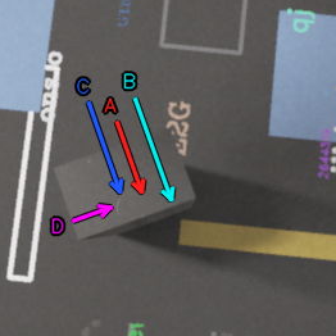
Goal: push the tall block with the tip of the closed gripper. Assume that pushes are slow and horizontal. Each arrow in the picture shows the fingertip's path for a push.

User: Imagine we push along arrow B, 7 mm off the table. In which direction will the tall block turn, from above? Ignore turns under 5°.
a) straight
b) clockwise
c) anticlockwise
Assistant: b
